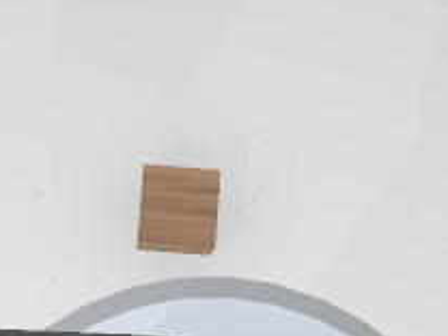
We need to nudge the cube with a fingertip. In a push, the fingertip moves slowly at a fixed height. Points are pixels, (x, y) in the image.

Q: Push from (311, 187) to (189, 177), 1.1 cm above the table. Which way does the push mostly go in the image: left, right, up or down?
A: left

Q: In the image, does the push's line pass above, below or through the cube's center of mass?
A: Above it

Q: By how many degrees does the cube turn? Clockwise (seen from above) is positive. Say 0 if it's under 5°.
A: -47
